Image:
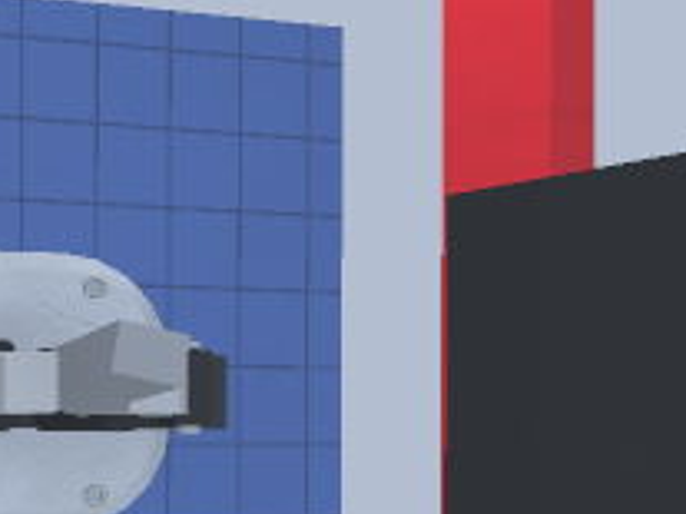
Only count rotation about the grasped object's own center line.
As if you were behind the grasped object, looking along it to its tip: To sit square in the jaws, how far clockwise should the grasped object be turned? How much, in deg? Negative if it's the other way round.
12
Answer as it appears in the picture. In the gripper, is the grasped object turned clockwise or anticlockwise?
clockwise
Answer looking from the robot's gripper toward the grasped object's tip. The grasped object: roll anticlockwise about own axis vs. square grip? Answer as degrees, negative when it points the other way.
12
